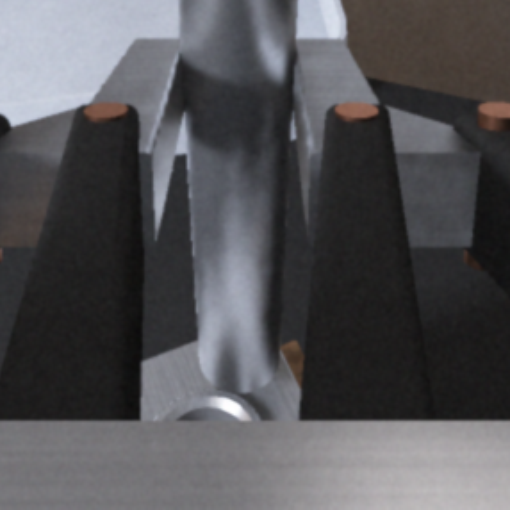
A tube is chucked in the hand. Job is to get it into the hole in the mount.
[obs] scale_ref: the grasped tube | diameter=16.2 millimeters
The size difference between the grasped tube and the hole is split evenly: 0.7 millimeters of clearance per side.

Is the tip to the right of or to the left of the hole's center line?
right
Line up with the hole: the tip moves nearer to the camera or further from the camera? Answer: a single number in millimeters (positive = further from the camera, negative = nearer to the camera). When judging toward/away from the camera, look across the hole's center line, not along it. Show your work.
Tip at [239, 356], hole at [204, 444]
Gap along the axis ≈ 5.7 mm
Pushed straight in, it lands at [242, 372]
Its miss has a component of 61.3 px further from the camera
Scale that way ≈ 4.51 px/mm
Offset = 61.3 / 4.51 = 13.6 mm
So: -13.6
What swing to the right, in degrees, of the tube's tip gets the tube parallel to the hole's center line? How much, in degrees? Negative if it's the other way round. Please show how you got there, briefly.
Tip at [239, 356]
50 mm back along its center line: [238, 188]
If it were straight, that would be at [211, 178]
The difference has a component of 24.4 px to the right
At about 6.07 px/mm, that's 24.4 / 6.07 = 4.0 mm
Its top leans asin(4.0 / 50) = 5° that way, so its tip points to the left
So: 5
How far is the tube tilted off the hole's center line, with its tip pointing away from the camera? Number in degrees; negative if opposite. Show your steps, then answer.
If it were straight, the tube would be seen about 35° from end-on
It's seen about 32° from end-on
Its top leans 35 - 32 = 3° nearer to the camera, so its tip points further from the camera
So: 3
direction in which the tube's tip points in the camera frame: [-0.01, 0.75, 0.66]
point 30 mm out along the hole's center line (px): [183, 351]
